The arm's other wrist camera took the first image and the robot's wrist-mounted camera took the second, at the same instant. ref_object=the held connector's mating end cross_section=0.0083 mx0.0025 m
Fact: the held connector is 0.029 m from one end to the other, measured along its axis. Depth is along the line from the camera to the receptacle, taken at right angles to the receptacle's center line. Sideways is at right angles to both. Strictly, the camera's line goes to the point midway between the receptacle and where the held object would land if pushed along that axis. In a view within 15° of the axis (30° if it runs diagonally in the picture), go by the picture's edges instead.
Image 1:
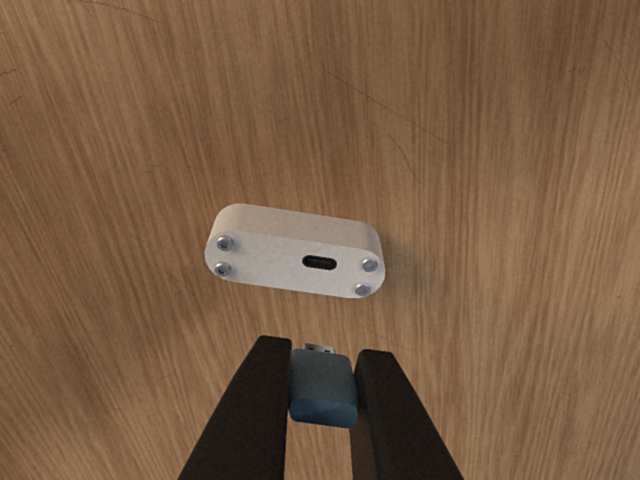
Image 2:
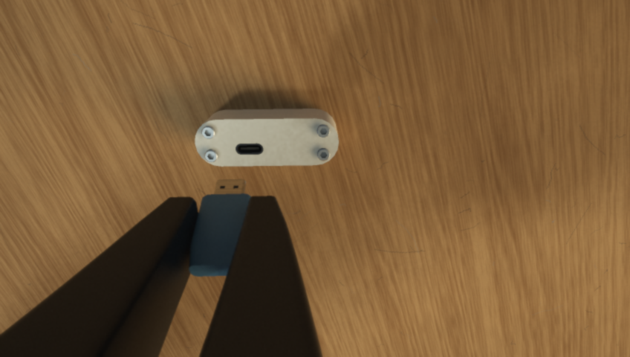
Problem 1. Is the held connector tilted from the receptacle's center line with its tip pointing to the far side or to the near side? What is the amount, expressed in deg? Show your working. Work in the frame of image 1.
If it were straight, the held connector would be seen about 44° from end-on
It's seen about 22° from end-on
Its rear end leans 44 - 22 = 22° to the near side, so its tip points to the far side
So: Far side, 22°

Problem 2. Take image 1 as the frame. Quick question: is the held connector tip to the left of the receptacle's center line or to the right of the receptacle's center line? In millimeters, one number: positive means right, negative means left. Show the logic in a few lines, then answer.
Tip at (317, 349), receptacle at (319, 262)
Gap along the axis ≈ 33.5 mm
Pushed straight in, it lands at (318, 266)
Its miss has a component of 1.0 px left
Scale that way ≈ 3.52 px/mm
Offset = 1.0 / 3.52 = 0.3 mm
So: -0.3

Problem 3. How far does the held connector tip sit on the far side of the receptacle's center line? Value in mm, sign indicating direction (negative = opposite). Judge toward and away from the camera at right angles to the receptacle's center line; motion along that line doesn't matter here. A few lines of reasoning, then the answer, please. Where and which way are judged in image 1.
Image 1: tip at (317, 349), receptacle at (319, 262)
Image 2: tip at (231, 181), receptacle at (249, 149)
Let g be the gap along the axis, d the offset away from image 1's camera, and s the offset to the right in image 1
s ≈ -0.3 mm
In image 1 it looks 20.0 mm out along the axis: 0.56 g + 0.83 d = 20.0
In image 2 it looks 10.5 mm out along the axis: 0.35 g - 0.74 d + 0.57 s = 10.5
Solving: g = 33.6 mm, d = 1.5 mm
So: 1.5

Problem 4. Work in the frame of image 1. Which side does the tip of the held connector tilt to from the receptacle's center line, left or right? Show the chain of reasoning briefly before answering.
Tip at (317, 349)
20 mm back along its center line: (321, 389)
If it were straight, that would be at (317, 421)
The difference has a component of 4.1 px right
At about 5.15 px/mm, that's 4.1 / 5.15 = 0.8 mm
Its rear end leans asin(0.8 / 20) = 2° that way, so its tip points left
So: Left
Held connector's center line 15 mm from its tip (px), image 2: (224, 223)
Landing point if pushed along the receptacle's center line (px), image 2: (249, 145)
